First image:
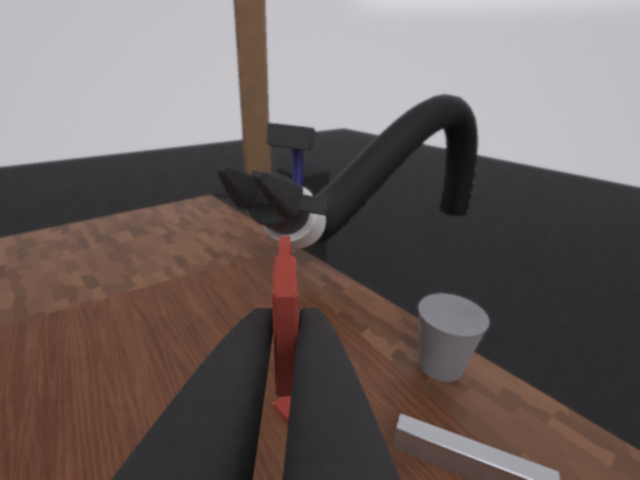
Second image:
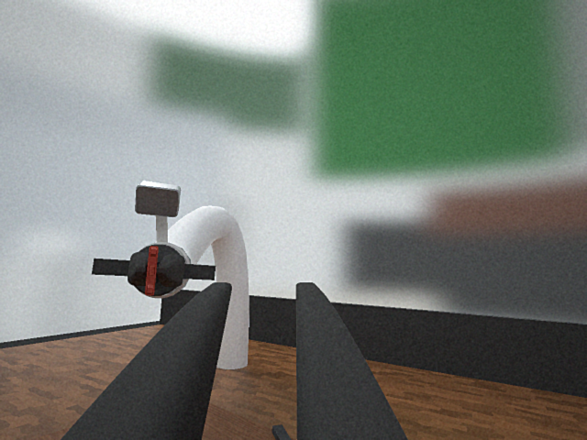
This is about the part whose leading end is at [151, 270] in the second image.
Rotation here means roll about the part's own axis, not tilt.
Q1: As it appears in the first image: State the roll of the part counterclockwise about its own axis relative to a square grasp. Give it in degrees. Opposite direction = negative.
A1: -1.8
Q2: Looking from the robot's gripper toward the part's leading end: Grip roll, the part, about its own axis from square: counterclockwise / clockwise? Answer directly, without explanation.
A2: Clockwise
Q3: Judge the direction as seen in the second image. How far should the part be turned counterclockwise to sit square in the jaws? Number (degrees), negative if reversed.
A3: -1.8
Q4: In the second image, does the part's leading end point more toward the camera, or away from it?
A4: Toward
